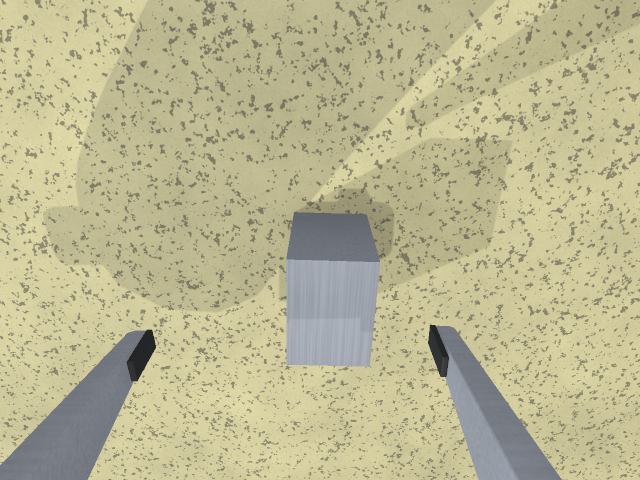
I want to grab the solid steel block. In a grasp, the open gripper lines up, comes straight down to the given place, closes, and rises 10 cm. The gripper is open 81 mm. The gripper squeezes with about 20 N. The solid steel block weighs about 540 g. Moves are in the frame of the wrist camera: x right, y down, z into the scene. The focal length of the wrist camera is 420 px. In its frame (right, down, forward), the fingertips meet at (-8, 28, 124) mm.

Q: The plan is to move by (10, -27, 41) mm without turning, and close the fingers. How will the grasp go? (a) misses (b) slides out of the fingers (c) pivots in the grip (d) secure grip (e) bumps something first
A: d

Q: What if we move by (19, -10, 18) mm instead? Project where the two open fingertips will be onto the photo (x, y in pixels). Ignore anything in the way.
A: (230, 295) and (469, 291)

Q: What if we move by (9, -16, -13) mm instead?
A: (168, 290) and (474, 285)

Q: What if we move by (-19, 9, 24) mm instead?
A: (127, 346) and (356, 343)

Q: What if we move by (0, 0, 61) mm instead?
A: (209, 305) and (392, 302)

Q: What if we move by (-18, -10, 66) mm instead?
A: (172, 282) and (352, 280)

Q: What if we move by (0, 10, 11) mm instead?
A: (167, 360) and (419, 357)

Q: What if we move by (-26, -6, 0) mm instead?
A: (66, 318) and (340, 313)

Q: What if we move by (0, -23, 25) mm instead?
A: (182, 258) and (410, 254)
